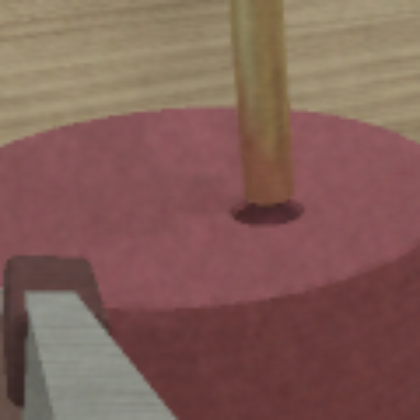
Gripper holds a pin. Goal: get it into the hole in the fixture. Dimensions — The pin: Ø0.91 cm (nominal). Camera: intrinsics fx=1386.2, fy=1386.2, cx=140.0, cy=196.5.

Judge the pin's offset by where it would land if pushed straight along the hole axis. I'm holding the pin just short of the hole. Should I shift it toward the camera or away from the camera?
I should shift it toward the camera.
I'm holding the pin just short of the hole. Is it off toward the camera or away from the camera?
It's off away from the camera.
